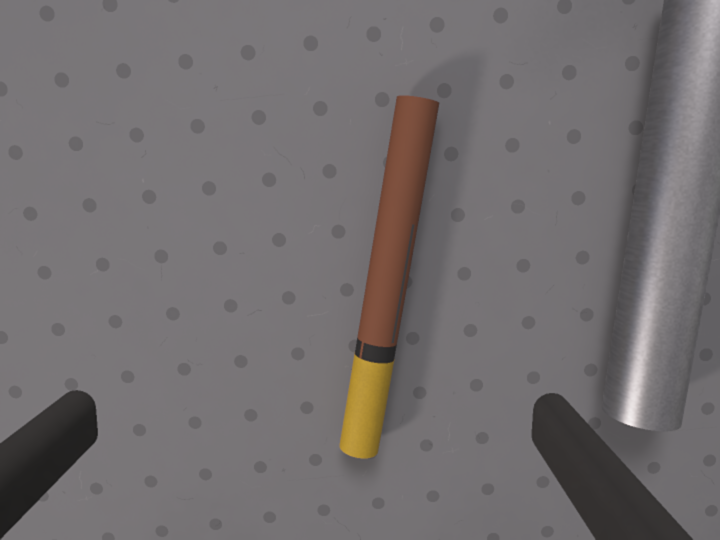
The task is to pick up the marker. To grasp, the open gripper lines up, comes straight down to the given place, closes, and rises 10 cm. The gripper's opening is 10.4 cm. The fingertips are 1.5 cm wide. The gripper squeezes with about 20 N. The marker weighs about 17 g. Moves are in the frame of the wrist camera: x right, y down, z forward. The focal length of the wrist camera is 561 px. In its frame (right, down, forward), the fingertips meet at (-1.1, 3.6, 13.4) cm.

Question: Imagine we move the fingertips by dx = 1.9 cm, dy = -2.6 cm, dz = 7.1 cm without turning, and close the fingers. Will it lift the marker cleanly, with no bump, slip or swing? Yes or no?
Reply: No
